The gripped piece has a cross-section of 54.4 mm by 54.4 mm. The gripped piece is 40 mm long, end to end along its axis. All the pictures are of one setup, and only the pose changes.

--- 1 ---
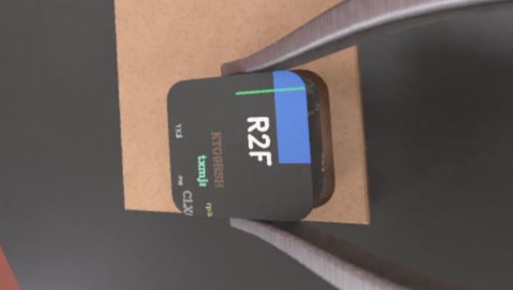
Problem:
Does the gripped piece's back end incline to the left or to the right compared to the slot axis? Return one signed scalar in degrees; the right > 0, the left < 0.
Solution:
0.0
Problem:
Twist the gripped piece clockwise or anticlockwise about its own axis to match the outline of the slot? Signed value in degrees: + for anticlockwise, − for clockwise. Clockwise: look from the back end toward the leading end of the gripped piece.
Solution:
0.0
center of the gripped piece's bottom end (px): (258, 140)
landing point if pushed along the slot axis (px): (259, 139)

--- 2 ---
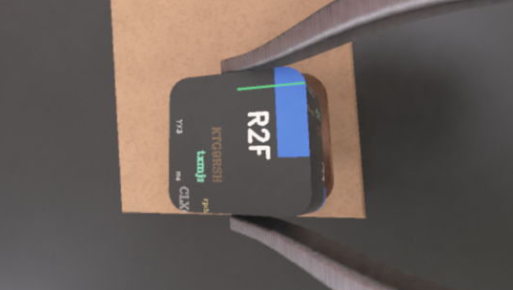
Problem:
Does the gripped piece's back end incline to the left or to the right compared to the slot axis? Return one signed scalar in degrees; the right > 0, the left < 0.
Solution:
-8.4
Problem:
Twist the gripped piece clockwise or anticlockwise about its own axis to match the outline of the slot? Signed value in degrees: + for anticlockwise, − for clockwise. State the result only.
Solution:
0.3
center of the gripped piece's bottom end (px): (259, 150)
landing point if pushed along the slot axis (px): (261, 148)

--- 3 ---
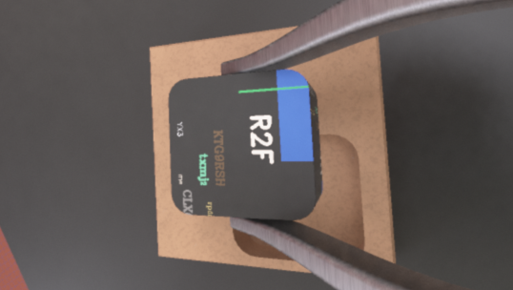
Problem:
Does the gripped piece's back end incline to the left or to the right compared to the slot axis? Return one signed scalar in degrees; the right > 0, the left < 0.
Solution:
1.3
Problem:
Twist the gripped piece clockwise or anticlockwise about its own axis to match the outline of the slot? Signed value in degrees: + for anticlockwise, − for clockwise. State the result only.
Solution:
0.0
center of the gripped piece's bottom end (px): (256, 143)
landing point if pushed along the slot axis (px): (267, 141)

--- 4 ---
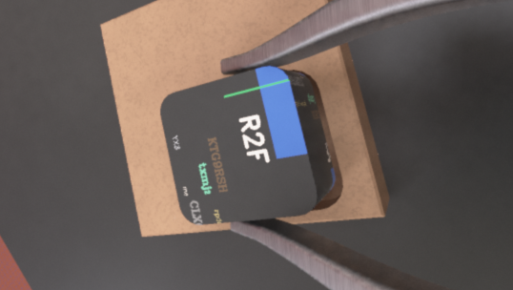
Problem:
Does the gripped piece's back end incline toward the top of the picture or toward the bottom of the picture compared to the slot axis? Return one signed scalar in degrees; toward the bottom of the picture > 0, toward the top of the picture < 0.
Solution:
0.1
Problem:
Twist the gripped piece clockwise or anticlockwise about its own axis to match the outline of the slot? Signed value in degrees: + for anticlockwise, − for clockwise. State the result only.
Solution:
0.0
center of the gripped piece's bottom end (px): (261, 141)
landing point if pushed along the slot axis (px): (262, 141)

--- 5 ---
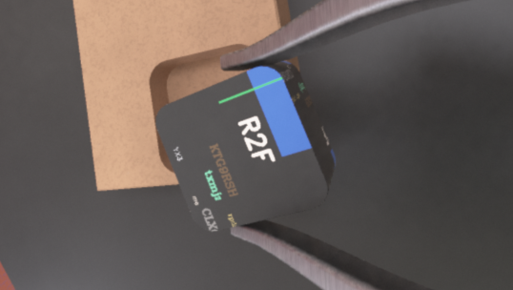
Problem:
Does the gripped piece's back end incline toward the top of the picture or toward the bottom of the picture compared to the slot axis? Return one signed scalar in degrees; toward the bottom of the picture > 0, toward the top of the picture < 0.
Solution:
8.7
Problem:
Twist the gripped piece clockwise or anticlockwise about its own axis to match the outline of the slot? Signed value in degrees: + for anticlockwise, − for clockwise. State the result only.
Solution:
-11.2
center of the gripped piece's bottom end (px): (257, 132)
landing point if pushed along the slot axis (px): (263, 131)
